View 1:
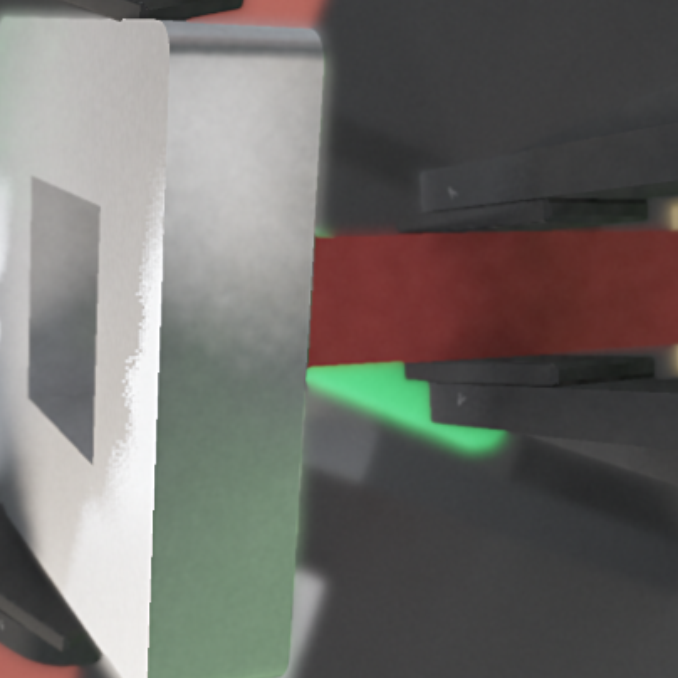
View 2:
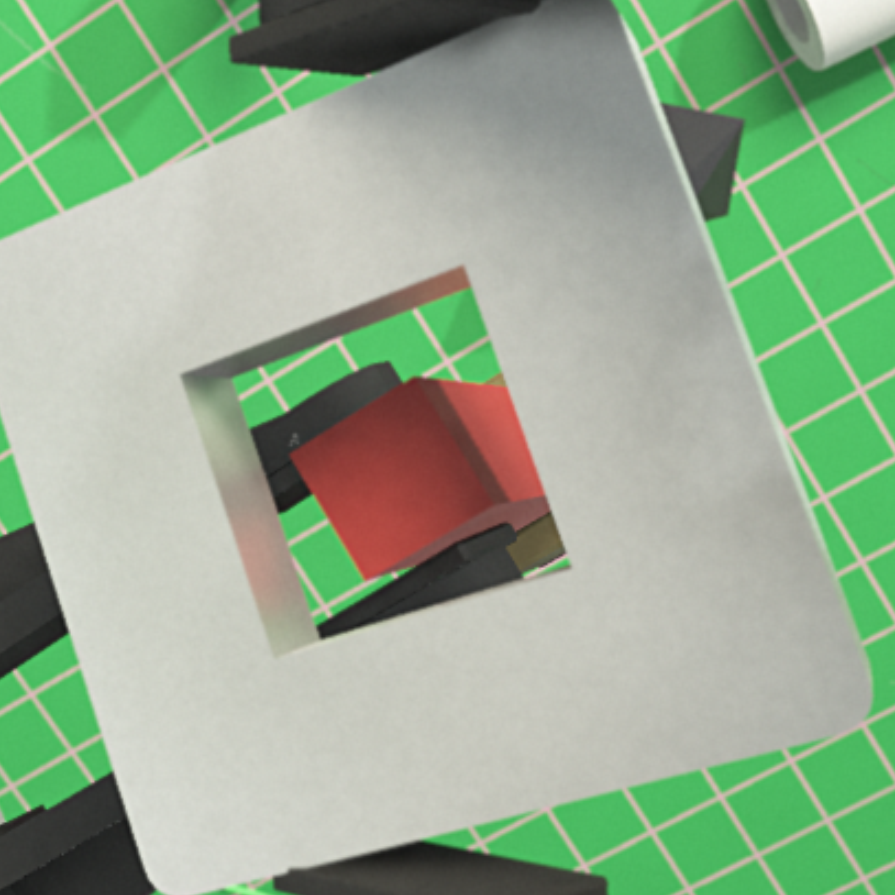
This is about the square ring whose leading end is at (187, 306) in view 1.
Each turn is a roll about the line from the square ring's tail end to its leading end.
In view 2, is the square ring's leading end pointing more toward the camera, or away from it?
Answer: Away
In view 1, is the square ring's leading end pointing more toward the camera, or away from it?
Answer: Away
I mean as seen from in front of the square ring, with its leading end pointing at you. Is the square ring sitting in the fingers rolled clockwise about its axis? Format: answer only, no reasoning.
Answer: Yes
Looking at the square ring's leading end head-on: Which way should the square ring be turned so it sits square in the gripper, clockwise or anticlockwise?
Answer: Anticlockwise
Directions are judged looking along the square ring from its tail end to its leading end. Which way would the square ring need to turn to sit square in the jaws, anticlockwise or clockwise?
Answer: Clockwise
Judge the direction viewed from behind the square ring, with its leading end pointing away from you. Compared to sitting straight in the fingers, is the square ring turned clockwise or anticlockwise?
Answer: Anticlockwise
